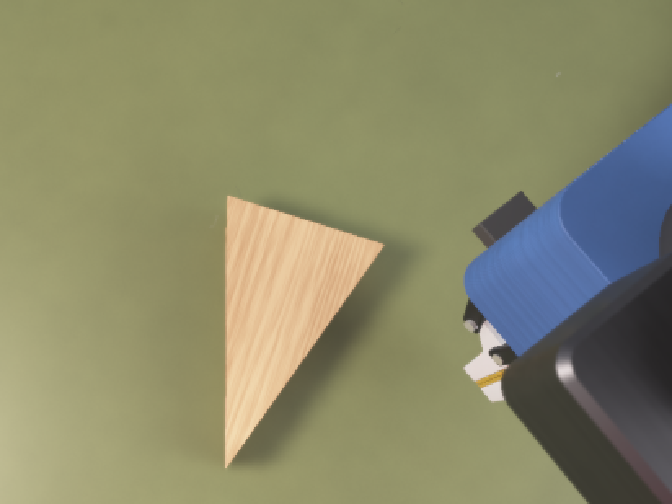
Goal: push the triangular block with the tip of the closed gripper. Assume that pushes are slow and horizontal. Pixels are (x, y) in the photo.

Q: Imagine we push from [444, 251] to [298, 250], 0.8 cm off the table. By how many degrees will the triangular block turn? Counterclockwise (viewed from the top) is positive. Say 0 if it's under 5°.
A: 26
